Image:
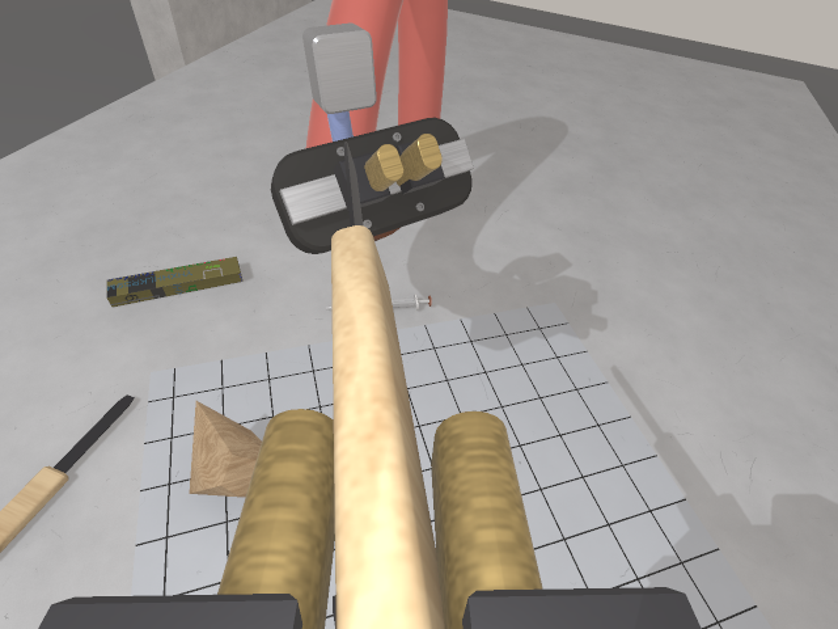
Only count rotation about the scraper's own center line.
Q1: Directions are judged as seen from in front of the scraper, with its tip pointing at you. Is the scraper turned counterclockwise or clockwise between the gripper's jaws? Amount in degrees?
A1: clockwise, 15.9°

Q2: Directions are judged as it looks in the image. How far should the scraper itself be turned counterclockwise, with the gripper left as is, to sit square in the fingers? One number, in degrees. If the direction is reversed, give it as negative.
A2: -15.9
